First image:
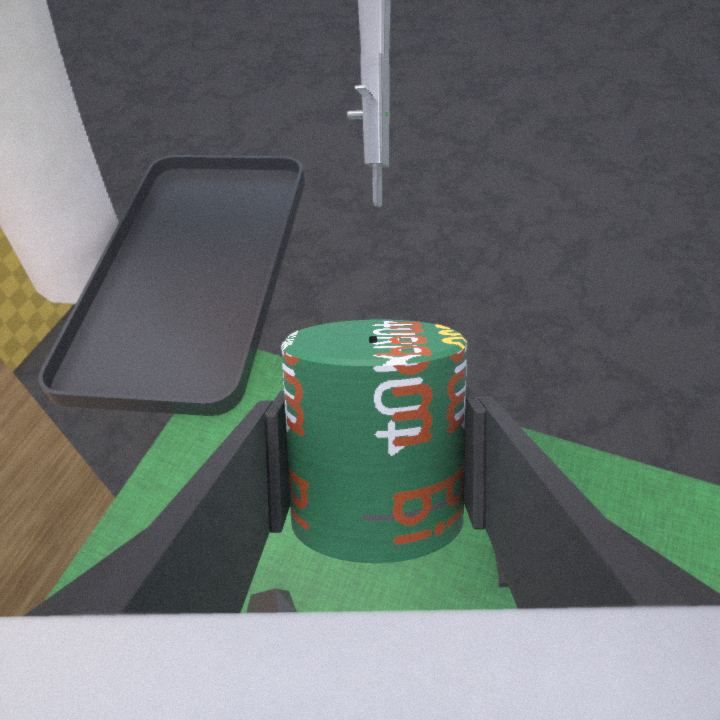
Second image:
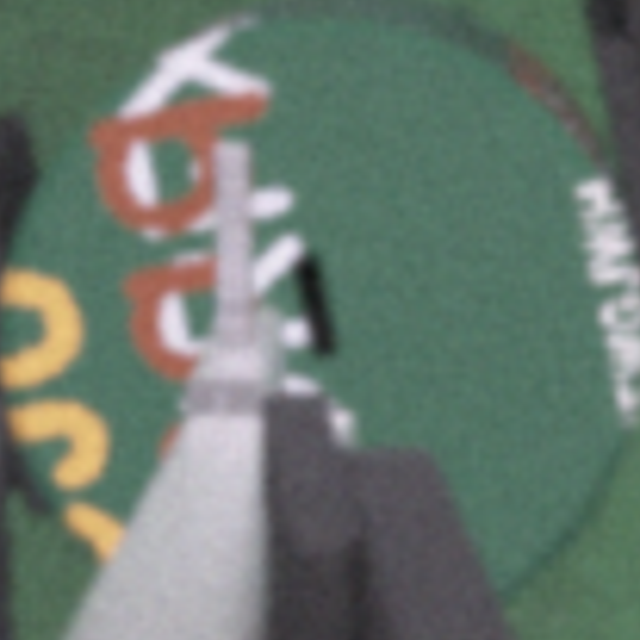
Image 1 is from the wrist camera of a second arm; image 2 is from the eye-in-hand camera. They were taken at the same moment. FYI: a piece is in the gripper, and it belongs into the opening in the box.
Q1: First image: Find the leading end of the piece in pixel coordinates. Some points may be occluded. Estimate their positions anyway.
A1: (377,206)
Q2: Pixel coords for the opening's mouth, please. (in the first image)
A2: (373,339)
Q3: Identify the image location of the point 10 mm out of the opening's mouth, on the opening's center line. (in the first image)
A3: (372,277)
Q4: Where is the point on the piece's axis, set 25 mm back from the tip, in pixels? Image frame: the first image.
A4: (374,29)
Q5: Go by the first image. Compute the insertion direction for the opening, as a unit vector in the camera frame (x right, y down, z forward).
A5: [0.02, 0.97, 0.25]
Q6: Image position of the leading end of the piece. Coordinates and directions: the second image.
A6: (258,357)
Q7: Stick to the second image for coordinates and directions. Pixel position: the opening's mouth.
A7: (315,305)
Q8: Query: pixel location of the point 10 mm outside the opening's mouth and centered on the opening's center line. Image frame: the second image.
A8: (302,332)
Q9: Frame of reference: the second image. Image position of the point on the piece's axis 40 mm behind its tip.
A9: (195,630)
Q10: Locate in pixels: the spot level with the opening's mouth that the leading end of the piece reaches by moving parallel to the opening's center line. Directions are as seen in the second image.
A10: (289,297)
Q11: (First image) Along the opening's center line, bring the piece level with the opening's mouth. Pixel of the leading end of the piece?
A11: (379,340)
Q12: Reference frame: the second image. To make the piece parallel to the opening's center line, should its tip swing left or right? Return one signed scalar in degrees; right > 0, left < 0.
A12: 1.1
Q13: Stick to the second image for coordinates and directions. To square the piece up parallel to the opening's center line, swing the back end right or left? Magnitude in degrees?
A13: Left, 1.1°
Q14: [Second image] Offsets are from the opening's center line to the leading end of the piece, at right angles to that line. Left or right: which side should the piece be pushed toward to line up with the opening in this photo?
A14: right
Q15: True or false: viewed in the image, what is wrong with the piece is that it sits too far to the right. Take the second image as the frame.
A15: False
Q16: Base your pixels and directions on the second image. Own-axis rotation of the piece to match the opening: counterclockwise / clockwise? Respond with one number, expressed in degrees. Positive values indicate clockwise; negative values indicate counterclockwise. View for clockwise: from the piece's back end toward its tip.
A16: -11.2
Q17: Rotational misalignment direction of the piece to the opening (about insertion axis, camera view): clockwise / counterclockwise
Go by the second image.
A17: clockwise
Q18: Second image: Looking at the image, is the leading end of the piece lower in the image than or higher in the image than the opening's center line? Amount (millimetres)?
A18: 0 mm
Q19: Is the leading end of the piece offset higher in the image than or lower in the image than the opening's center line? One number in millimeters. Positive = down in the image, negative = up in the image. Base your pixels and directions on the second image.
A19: 0
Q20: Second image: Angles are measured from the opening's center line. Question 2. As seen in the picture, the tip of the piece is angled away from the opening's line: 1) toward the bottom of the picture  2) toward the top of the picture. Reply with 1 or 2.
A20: 2
